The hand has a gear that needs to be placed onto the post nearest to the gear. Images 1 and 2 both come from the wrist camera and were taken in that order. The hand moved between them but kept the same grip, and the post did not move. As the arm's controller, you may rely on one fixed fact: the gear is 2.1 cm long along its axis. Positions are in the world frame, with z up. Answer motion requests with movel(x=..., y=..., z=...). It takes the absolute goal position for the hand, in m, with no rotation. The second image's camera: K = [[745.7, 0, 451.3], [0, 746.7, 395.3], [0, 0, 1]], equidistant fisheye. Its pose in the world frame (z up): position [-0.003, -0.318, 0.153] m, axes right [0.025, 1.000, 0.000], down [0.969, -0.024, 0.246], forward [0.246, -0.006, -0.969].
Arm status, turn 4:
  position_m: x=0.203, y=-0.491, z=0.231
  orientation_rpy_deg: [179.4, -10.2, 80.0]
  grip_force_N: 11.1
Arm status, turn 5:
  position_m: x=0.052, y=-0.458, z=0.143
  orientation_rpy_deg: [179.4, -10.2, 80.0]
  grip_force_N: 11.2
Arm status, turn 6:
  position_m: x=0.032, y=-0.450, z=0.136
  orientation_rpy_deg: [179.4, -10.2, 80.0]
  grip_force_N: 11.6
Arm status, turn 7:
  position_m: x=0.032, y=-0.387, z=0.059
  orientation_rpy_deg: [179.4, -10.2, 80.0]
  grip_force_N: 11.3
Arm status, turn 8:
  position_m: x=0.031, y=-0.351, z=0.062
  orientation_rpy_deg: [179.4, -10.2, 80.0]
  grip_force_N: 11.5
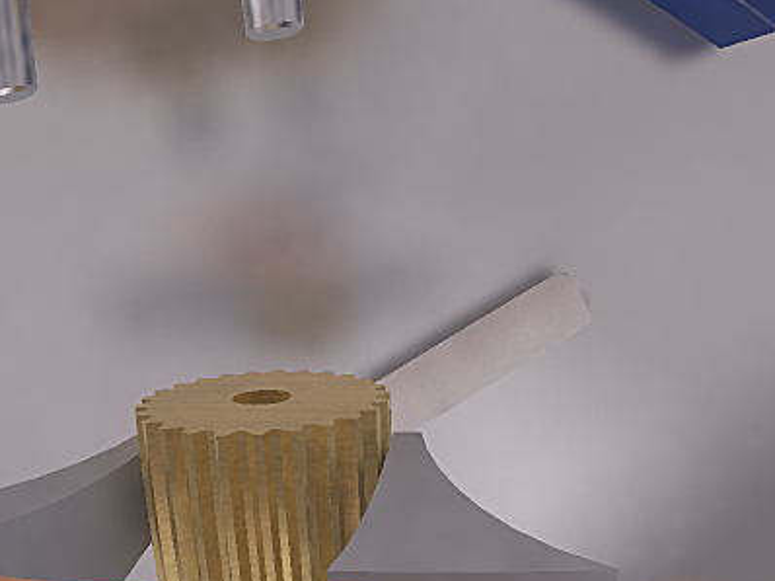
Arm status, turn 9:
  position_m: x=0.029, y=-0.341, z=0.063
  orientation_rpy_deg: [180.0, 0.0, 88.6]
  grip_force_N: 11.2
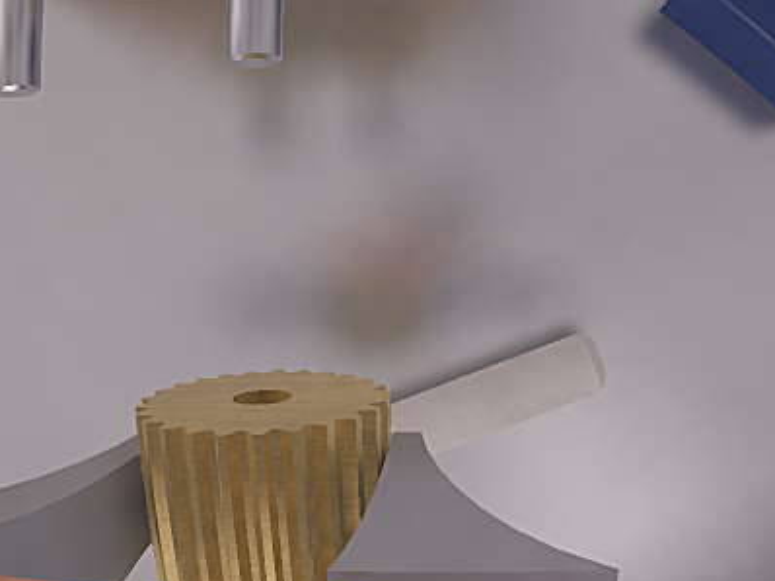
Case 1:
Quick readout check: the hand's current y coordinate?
-0.341

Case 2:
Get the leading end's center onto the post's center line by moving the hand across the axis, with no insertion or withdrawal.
movel(x=0.029, y=-0.342, z=0.060)
